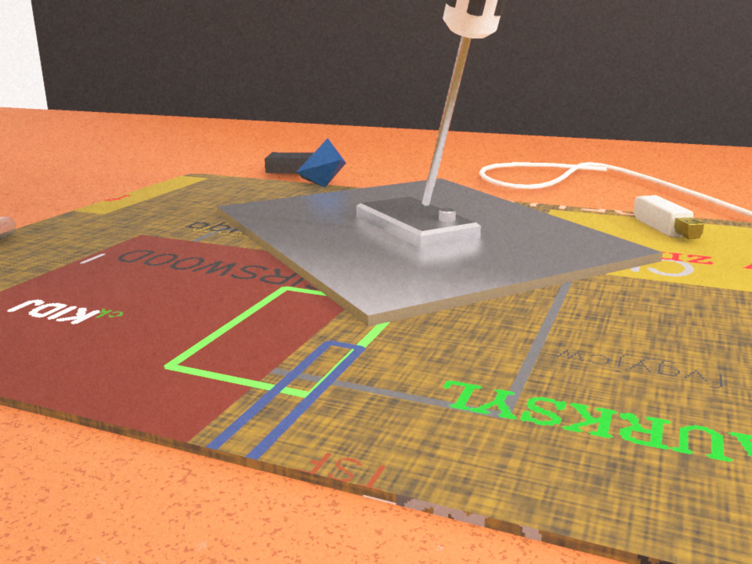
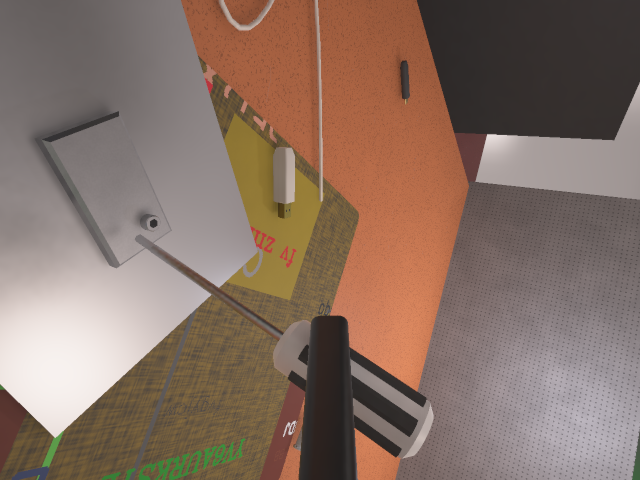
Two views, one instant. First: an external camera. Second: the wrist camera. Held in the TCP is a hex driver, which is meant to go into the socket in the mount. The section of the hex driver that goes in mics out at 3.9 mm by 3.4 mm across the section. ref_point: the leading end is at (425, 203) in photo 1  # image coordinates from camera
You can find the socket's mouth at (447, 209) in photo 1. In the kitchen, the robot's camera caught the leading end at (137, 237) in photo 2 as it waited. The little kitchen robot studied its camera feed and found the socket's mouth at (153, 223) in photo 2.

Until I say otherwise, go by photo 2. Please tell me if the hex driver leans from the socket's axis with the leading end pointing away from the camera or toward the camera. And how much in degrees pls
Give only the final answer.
16 deg toward
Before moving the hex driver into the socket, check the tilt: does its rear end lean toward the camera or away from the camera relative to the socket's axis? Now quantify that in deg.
16 deg away
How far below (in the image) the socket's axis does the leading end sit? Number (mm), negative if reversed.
8.3
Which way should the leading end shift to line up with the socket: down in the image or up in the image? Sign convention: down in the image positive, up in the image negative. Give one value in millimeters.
-8.3
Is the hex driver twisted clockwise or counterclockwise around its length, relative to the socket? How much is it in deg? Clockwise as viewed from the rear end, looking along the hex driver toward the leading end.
Unclear from this view: probably between 18 deg clockwise and 11 deg counterclockwise. I'd look again from closer, or from another side.
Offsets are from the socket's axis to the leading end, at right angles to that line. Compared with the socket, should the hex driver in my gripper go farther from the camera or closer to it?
It should go farther from the camera.
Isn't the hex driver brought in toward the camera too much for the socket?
Yes
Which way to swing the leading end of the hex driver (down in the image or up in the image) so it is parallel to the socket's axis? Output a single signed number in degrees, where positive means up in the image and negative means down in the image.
-15
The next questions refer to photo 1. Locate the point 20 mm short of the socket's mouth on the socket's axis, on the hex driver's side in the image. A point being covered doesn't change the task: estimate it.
(448, 167)
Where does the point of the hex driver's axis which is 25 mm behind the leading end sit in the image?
(437, 156)
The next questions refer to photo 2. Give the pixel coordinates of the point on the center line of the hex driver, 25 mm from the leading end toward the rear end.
(178, 265)
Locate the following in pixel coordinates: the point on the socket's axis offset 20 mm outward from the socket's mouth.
(181, 230)
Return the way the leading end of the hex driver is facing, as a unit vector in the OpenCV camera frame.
[-0.83, -0.48, 0.27]
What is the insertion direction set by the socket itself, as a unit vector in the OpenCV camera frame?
[-0.85, -0.18, 0.50]
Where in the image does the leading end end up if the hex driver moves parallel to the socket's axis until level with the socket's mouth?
(132, 235)
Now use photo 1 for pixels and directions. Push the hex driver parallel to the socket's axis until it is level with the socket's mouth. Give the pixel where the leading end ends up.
(425, 212)
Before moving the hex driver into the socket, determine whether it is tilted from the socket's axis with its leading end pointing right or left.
left
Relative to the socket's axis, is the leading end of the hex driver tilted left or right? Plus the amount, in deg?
11 deg left
